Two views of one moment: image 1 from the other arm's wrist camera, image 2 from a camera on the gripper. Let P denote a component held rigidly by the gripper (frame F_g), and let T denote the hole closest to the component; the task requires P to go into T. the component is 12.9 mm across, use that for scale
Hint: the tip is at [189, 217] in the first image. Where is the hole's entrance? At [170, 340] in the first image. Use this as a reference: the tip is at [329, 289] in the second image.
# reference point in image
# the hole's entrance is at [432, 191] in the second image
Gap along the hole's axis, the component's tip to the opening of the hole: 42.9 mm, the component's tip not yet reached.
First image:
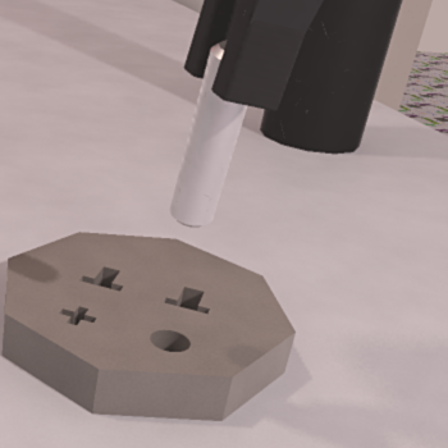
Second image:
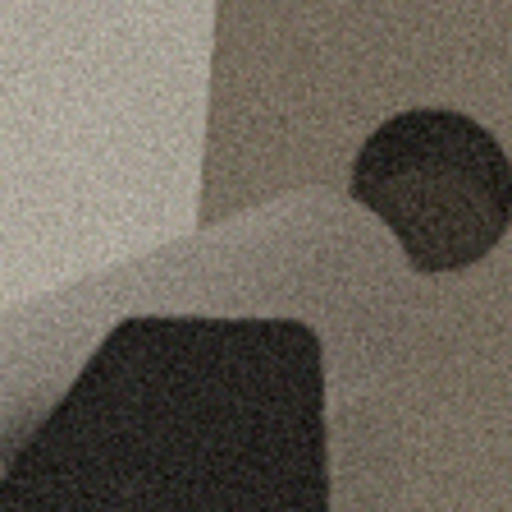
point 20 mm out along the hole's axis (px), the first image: [180, 286]
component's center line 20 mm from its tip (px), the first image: [206, 158]
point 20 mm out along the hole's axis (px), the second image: [389, 239]
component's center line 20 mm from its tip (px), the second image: [188, 361]
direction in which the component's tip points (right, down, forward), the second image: [0.25, -0.15, 0.96]
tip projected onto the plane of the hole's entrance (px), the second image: [433, 176]
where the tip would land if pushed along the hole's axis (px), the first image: [166, 340]
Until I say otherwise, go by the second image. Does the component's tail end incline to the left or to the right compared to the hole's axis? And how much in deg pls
left, 12°
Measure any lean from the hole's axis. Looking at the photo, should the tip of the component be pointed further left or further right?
It should be pointed further left.
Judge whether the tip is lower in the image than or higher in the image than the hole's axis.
higher
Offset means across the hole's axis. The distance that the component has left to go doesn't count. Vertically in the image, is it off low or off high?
High
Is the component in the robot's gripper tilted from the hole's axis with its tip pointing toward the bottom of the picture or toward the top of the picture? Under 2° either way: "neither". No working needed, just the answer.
neither
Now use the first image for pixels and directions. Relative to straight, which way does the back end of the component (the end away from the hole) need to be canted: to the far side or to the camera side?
Far side
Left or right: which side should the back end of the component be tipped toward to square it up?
Left
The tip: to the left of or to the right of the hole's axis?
left
